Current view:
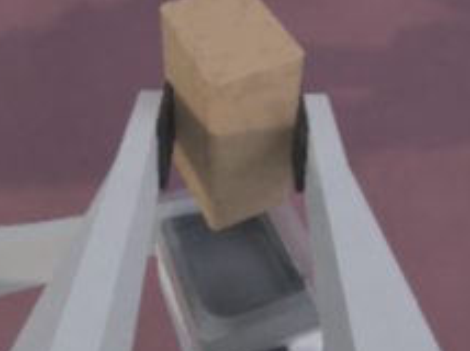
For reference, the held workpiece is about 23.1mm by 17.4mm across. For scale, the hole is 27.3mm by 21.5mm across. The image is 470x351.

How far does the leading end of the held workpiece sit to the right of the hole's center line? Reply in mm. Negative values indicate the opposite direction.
-2.9

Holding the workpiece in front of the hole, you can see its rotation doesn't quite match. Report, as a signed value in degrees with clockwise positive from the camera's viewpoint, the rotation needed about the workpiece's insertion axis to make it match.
+5 degrees

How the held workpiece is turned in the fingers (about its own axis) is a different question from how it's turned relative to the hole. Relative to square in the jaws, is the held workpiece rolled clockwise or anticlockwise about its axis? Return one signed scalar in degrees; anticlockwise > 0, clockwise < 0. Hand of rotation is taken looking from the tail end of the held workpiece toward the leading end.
27

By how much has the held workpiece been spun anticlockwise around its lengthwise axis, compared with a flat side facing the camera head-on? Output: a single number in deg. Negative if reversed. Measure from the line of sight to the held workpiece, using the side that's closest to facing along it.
26

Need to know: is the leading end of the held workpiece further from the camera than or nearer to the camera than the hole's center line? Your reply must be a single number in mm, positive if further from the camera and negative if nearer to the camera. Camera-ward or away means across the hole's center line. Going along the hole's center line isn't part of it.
6.9

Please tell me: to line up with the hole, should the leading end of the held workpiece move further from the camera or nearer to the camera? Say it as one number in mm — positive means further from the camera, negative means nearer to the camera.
-6.9
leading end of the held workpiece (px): (227, 174)
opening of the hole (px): (239, 243)
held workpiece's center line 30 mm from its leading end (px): (228, 70)
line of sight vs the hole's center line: 33°
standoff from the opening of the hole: 15.0 mm
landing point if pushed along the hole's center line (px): (226, 215)
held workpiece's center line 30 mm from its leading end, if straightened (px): (228, 70)
